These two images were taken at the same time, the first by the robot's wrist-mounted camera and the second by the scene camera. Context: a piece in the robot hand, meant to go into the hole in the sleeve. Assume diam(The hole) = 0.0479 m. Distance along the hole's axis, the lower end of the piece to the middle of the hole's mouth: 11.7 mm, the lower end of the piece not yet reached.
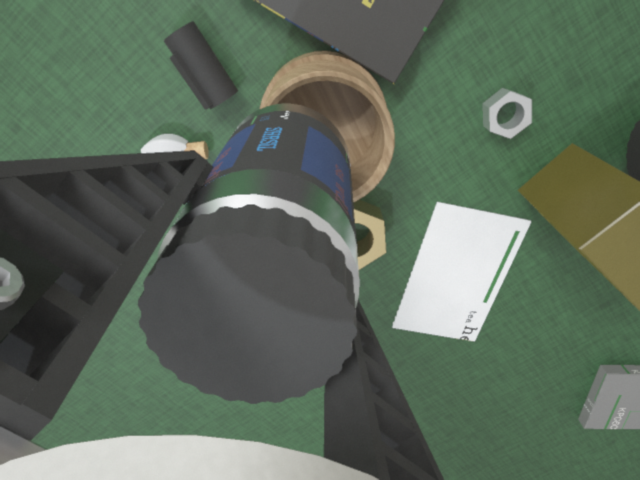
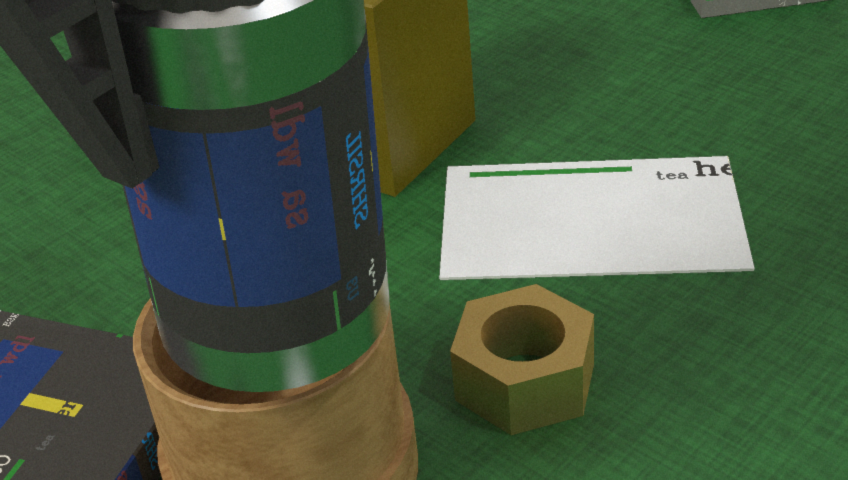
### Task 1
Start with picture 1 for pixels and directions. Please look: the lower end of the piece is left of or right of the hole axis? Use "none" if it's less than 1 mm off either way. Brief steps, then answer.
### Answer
Leading end at (288, 164), hole at (324, 144)
Gap along the axis ≈ 11.7 mm
Pushed straight in, it lands at (290, 154)
Its miss has a component of 34.0 px left
Scale that way ≈ 2.52 px/mm
Offset = 34.0 / 2.52 = 13.5 mm
Final answer: Left
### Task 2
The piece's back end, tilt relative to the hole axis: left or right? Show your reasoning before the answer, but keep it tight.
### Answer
Leading end at (288, 164)
50 mm back along its center line: (273, 226)
If it were straight, that would be at (279, 221)
The difference has a component of 6.5 px left
At about 3.56 px/mm, that's 6.5 / 3.56 = 1.8 mm
Its back end leans asin(1.8 / 50) = 2° that way, so its leading end points right
Final answer: Left
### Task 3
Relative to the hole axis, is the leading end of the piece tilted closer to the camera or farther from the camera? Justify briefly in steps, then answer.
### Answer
Leading end at (288, 164)
50 mm back along its center line: (273, 226)
If it were straight, that would be at (279, 221)
The difference has a component of 5.5 px farther from the camera
At about 3.19 px/mm, that's 5.5 / 3.19 = 1.7 mm
Its back end leans asin(1.7 / 50) = 2° that way, so its leading end points closer to the camera
Final answer: Closer
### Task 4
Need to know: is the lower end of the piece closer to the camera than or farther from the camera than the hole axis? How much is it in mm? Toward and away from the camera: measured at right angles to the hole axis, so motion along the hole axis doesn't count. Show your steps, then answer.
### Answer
Picture 1: leading end at (288, 164), hole at (324, 144)
Picture 2: leading end at (275, 315), hole at (261, 317)
Let g be the gap along the axis, d the offset away from picture 1's camera, and s the offset to the right in picture 1
s ≈ -13.5 mm
In picture 1 it looks 6.3 mm out along the axis: 0.28 g + 0.95 d + 0.12 s = 6.3
In picture 2 it looks -0.1 mm out along the axis: 0.77 g - 0.09 d + 0.64 s = -0.1
Solving: g = 11.7 mm, d = 4.9 mm
Final answer: 4.9 mm farther
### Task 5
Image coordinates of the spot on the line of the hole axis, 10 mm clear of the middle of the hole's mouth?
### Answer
(325, 152)
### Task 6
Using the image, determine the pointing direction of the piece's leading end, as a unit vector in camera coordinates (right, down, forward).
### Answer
[0.03, -0.50, 0.87]
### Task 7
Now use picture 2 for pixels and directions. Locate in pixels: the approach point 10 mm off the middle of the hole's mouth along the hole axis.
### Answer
(253, 282)
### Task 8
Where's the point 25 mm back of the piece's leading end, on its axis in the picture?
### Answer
(259, 218)
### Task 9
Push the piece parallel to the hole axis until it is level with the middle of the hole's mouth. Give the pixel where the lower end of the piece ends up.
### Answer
(284, 357)
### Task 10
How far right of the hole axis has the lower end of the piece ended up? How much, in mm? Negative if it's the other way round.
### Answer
3.0
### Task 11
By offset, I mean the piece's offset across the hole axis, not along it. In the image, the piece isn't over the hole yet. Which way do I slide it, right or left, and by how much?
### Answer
Left, 3.0 mm
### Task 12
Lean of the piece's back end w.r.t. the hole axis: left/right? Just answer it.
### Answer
Right
